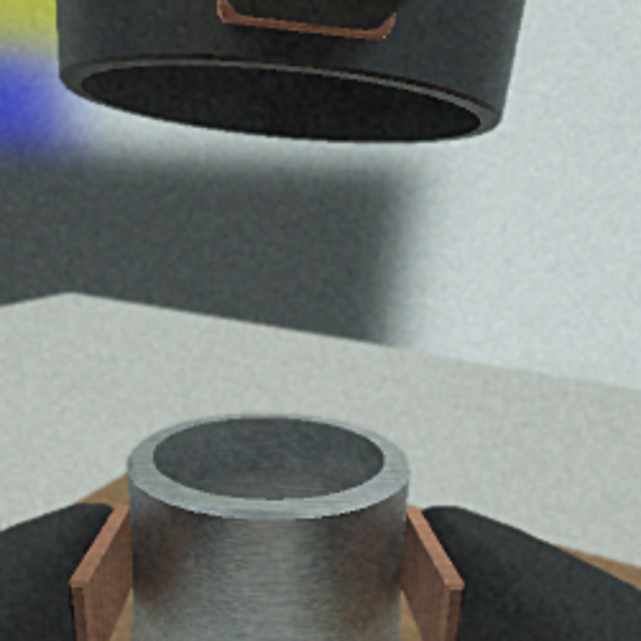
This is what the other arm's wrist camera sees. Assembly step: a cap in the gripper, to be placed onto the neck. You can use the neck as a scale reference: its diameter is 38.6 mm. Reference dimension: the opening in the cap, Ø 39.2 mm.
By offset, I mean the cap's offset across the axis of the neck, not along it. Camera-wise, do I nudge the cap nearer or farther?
farther
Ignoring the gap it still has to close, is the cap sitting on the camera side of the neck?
Yes
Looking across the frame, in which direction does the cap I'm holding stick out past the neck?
To the right.
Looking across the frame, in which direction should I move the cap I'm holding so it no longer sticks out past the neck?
To the left.
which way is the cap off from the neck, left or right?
right
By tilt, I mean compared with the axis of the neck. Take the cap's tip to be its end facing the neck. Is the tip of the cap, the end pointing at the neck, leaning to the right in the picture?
No
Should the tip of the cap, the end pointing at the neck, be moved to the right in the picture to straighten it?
Yes
